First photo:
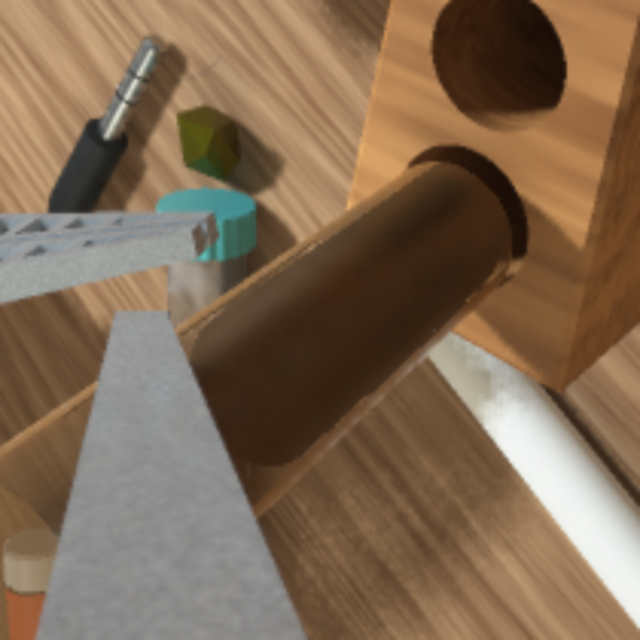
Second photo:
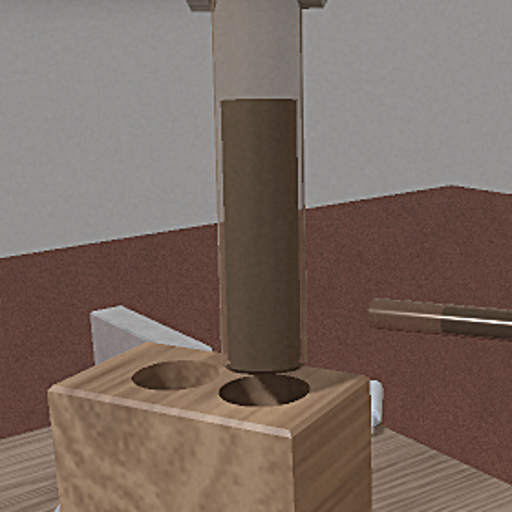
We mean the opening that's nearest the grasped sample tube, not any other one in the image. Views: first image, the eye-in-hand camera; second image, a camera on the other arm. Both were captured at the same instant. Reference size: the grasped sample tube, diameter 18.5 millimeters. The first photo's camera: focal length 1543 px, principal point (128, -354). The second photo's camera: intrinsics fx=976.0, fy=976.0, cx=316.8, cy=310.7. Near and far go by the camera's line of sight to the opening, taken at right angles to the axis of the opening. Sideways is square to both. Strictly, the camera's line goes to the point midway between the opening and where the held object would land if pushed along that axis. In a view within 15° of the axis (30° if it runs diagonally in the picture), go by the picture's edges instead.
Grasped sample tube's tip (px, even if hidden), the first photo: (448, 229)
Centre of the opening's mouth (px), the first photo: (461, 217)
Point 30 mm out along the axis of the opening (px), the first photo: (348, 285)
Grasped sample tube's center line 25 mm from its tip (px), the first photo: (374, 290)
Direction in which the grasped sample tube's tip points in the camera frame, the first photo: [0.54, 0.02, 0.84]
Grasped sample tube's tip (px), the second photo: (264, 365)
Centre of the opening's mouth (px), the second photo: (264, 390)
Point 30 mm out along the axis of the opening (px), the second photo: (258, 255)
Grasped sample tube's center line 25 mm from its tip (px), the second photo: (261, 250)
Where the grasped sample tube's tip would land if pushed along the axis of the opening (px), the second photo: (265, 388)
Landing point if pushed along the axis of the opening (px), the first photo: (466, 218)
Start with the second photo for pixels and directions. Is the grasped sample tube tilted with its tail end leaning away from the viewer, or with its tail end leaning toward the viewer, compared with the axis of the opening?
Away
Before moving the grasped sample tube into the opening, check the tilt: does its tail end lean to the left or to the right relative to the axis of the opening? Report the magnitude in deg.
1 deg right
